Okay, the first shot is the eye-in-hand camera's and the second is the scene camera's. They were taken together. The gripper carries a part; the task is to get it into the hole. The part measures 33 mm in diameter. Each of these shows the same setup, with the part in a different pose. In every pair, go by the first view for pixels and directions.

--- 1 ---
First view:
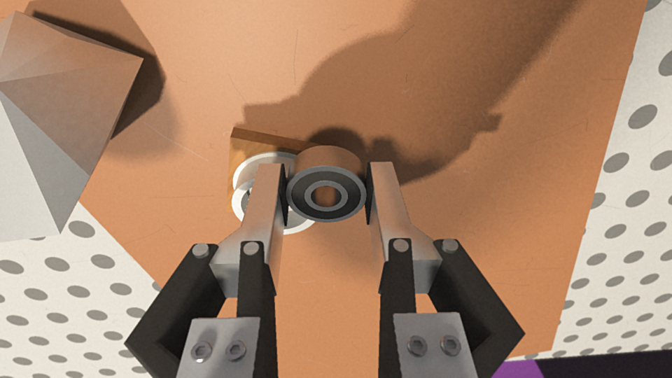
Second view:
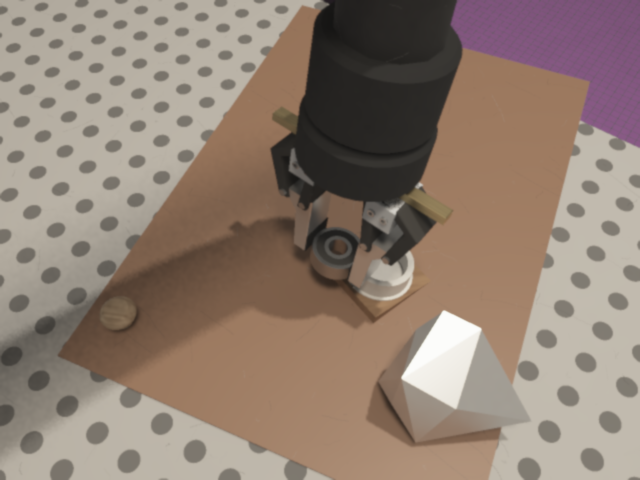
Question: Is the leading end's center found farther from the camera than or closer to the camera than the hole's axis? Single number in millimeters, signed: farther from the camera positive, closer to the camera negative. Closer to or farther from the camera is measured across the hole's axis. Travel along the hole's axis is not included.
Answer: -24.2

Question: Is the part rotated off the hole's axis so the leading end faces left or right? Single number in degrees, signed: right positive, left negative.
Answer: 2
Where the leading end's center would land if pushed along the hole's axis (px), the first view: (326, 173)
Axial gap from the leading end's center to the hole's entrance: 1.4 mm

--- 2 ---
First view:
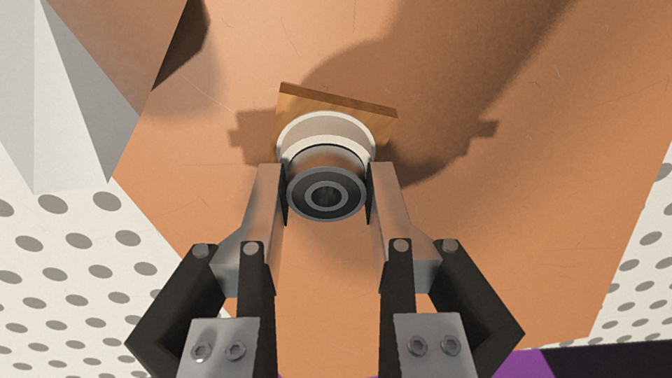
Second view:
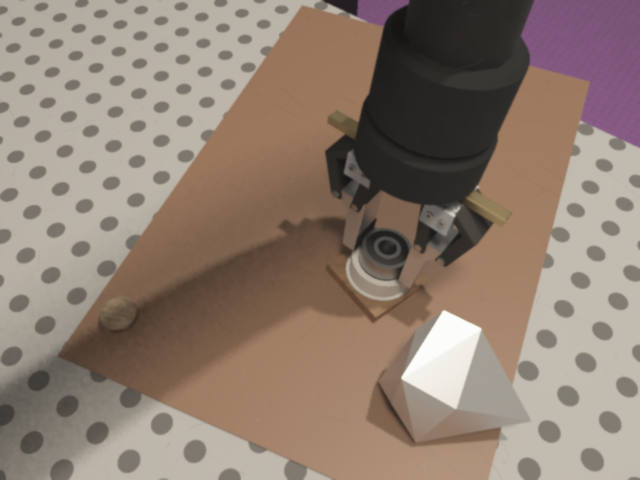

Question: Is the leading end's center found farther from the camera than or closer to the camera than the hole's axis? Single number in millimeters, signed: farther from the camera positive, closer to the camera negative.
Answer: 0.0

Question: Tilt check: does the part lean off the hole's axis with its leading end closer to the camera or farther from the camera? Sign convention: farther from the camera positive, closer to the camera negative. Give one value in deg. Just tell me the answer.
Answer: 0

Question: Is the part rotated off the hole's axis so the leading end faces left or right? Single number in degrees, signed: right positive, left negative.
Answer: 0
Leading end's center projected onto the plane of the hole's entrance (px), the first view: (326, 173)
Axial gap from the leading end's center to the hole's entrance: 1.3 mm
